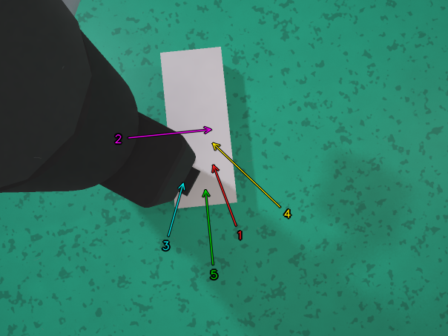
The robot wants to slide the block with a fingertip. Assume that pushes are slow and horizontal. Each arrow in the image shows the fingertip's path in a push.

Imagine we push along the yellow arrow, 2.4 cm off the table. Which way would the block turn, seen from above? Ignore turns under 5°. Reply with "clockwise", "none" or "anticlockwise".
clockwise
